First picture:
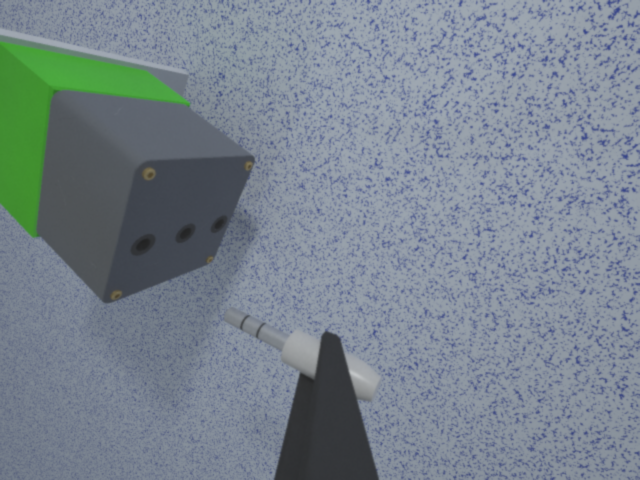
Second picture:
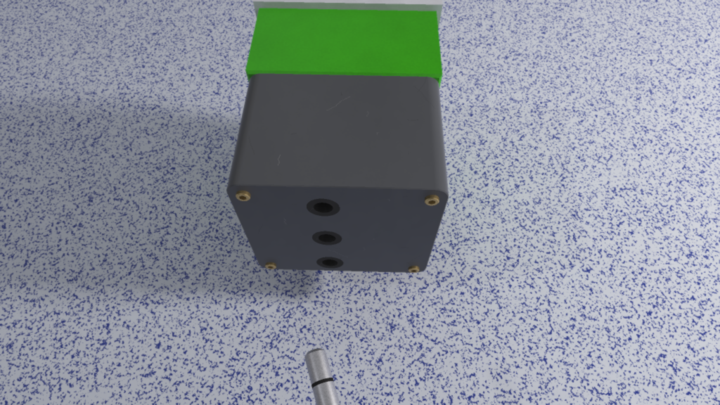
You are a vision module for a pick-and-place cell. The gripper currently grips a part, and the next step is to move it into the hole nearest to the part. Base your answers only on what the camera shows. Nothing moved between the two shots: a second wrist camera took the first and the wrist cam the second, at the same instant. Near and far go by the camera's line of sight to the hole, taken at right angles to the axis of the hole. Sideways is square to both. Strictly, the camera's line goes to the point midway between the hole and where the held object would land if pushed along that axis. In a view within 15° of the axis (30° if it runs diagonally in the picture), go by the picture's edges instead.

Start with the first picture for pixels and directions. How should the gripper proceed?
Tilt the part's rear end 13 degrees down in the image and 15 degrees away from the camera, pivoting on its tip. Move the part 2.8 mm down in the image and 2.3 mm toward the camera. Then slide it straight in.
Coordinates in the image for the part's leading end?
[227, 313]
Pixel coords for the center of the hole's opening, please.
[143, 244]
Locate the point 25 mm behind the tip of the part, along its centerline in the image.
[279, 340]
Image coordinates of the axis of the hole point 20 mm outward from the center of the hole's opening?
[174, 274]
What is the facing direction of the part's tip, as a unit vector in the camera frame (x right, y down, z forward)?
[-0.87, -0.31, 0.40]
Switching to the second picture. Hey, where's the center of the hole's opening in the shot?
[323, 207]
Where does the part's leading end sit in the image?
[314, 351]
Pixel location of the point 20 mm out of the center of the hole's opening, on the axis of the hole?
[319, 261]
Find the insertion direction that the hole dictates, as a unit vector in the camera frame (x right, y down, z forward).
[0.03, -0.86, 0.51]
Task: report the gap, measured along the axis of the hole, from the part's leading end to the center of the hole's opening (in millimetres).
47.2 mm
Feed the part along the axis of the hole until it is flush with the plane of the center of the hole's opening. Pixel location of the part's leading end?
[324, 213]
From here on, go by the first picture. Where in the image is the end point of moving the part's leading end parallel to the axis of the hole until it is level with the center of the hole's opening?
[151, 242]
